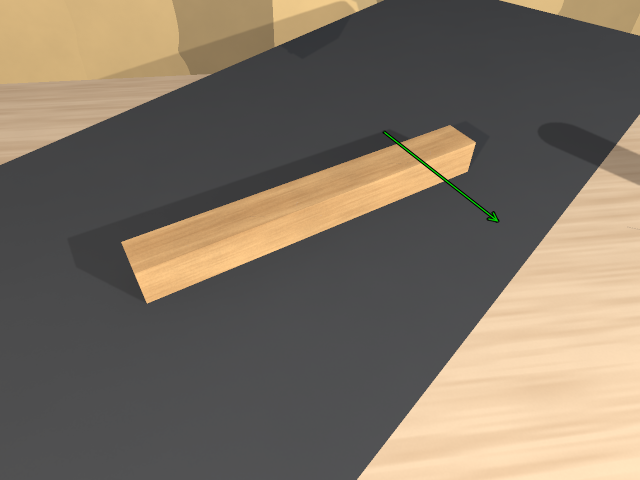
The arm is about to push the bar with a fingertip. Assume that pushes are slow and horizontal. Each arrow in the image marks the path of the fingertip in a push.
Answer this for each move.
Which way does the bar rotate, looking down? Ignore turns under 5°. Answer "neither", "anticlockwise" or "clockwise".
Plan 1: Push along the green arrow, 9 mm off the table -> clockwise
